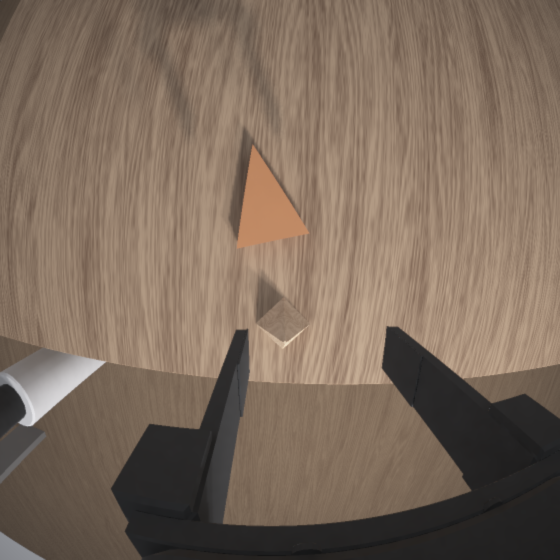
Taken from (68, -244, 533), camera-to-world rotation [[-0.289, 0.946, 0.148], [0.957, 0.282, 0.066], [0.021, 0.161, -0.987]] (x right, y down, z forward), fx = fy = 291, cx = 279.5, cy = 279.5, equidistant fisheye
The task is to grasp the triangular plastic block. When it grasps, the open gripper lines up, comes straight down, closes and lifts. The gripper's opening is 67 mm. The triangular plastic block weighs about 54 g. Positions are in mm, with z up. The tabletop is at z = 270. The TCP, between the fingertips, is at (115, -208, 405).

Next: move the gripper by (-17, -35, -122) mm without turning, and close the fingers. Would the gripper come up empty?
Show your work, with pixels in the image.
Open fingertips: (228, 267) and (304, 266)
Their height above the table: 12 mm
Way in: clear.
Between the pads: nothing. They close 5 mm to the side of it.
Answer: Yes.

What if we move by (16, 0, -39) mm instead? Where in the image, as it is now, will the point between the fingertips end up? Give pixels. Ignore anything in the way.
(301, 348)

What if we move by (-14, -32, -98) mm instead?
(268, 274)

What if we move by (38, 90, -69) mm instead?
(392, 383)

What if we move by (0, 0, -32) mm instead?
(310, 329)
